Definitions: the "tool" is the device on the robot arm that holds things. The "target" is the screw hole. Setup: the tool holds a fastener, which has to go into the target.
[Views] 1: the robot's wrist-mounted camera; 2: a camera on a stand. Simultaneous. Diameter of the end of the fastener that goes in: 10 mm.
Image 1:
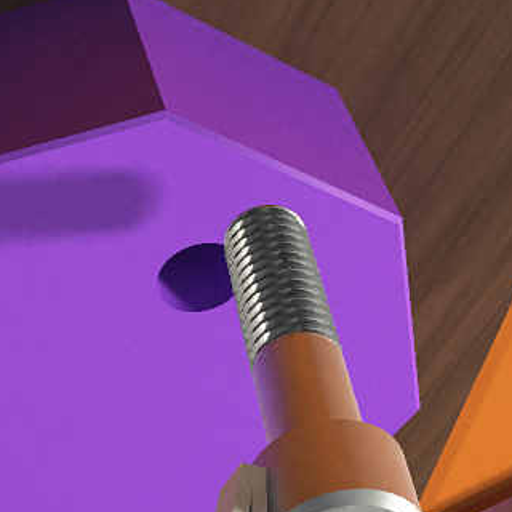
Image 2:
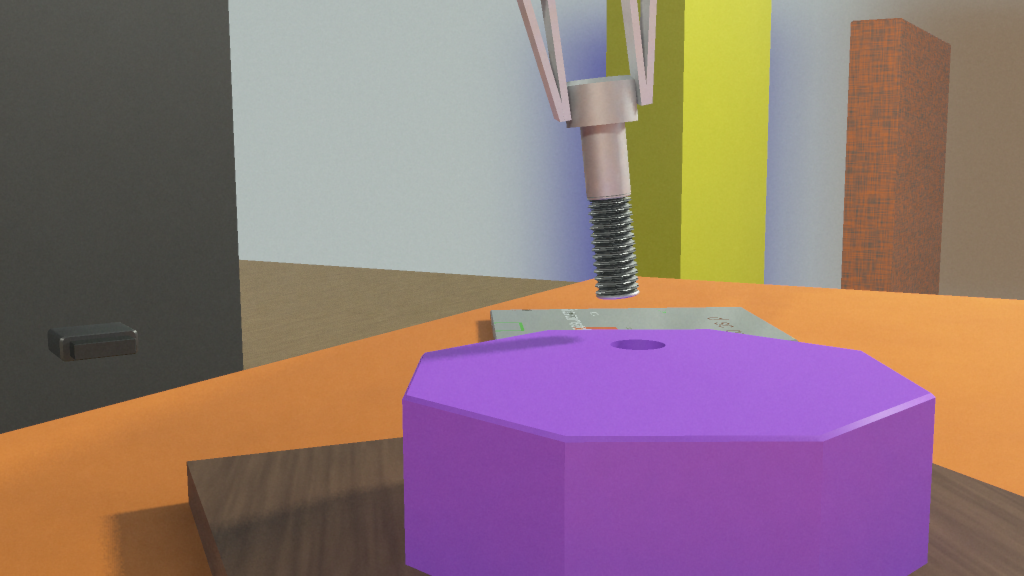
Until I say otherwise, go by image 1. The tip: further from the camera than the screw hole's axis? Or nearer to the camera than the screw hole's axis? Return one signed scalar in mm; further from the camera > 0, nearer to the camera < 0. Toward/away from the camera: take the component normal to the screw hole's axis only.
-11.0
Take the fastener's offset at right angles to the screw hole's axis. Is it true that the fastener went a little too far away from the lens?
No
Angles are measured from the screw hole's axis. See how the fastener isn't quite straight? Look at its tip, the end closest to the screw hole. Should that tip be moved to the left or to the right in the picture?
Left
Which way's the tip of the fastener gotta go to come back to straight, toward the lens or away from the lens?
Toward
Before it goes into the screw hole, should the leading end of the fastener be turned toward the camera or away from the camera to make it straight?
toward
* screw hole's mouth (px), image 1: (201, 278)
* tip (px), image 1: (264, 236)
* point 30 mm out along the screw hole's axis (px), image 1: (260, 455)
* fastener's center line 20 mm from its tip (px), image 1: (294, 352)
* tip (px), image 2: (617, 295)
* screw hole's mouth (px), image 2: (637, 344)
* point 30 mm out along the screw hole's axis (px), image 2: (639, 201)
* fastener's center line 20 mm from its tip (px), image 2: (609, 205)
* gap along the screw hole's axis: 8.4 mm
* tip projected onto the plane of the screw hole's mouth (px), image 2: (617, 333)
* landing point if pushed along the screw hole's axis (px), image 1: (246, 192)
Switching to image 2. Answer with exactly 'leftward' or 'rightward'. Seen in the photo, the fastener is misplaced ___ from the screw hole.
leftward
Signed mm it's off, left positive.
4.4 mm
